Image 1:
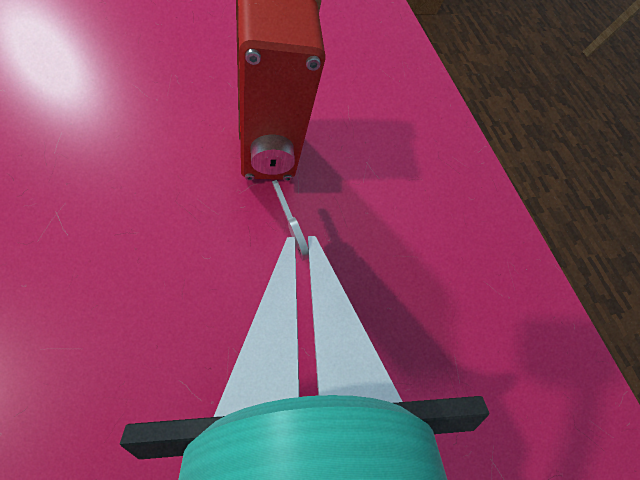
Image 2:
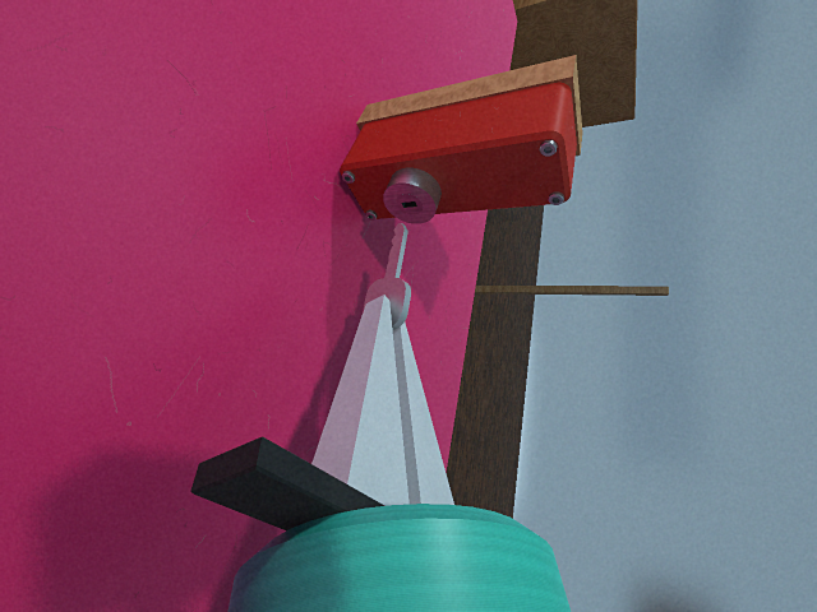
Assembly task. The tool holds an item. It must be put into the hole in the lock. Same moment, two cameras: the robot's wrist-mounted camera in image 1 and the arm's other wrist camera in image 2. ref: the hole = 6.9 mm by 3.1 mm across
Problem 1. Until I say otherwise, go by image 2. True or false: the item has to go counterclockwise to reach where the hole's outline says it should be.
False.

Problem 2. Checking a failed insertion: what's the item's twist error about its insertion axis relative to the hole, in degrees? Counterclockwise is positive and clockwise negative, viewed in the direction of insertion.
10°

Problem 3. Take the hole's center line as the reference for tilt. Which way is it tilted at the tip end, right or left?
left

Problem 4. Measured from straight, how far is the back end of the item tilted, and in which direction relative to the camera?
14°, away from the camera
